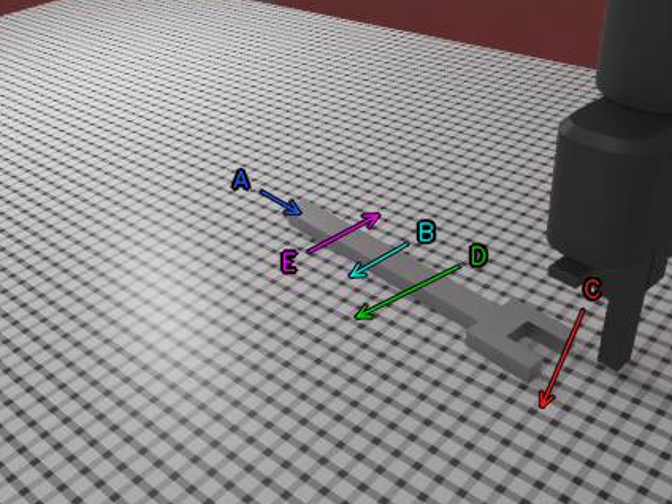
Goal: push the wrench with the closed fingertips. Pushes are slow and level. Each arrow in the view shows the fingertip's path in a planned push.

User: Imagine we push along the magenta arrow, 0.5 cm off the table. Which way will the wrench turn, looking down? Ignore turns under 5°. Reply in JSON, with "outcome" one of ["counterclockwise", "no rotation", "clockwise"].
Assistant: {"outcome": "clockwise"}

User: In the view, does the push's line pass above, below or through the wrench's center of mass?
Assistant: Above it

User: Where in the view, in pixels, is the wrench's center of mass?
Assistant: (415, 279)

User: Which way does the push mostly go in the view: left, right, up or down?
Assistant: right

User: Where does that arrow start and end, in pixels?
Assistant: From (308, 251) to (377, 215)
